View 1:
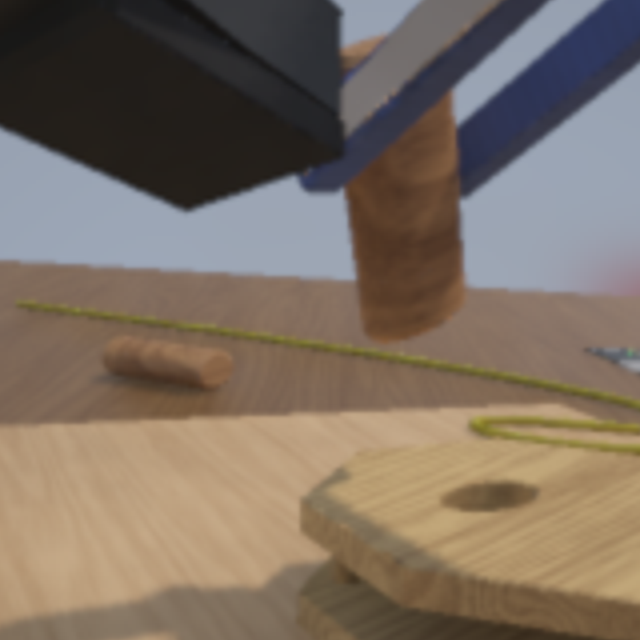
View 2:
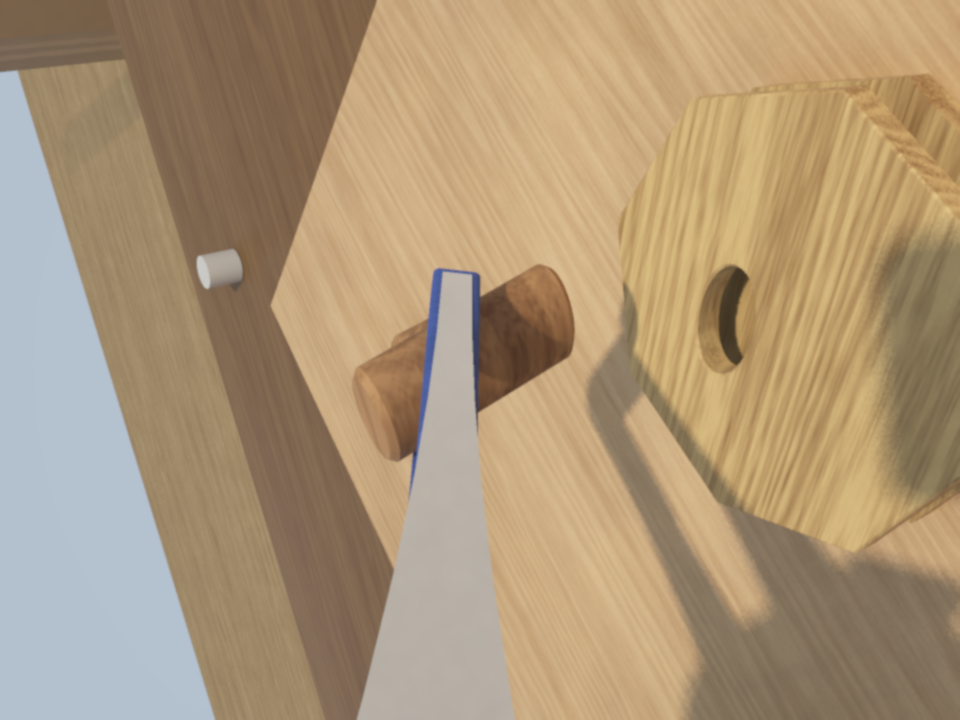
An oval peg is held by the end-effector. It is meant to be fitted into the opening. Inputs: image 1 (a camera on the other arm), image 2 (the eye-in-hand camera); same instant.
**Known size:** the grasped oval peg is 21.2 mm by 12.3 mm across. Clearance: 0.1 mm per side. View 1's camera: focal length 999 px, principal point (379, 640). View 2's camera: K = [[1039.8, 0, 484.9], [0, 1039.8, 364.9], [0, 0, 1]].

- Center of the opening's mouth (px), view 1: (489, 494)
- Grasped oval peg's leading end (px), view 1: (416, 319)
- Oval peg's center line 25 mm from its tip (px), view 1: (399, 147)
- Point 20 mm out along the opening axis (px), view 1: (503, 366)
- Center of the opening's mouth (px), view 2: (724, 321)
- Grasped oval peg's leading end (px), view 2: (556, 309)
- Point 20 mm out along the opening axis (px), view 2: (639, 349)
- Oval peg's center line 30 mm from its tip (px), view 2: (413, 394)
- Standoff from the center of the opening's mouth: 24.6 mm
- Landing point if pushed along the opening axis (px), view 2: (661, 279)
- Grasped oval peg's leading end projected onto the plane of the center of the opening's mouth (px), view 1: (405, 472)
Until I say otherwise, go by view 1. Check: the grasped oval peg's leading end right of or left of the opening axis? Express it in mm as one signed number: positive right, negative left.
-14.0
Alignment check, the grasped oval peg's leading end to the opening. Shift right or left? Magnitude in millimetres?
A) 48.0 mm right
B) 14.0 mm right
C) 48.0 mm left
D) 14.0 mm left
B
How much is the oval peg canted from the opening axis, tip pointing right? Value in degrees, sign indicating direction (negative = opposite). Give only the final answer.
9
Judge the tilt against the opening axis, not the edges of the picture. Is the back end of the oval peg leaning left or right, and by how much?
Left, 9°
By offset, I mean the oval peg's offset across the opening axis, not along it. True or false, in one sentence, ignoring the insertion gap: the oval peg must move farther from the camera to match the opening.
False, it must not move farther from the camera.
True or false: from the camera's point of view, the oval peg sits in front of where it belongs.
False
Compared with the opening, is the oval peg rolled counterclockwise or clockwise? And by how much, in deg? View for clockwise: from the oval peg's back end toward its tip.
Clockwise, 3°
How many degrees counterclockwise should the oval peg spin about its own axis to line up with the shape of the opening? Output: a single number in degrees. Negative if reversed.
3
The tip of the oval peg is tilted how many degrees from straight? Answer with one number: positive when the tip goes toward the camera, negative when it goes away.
-15°
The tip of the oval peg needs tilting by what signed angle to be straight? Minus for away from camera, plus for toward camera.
+15°
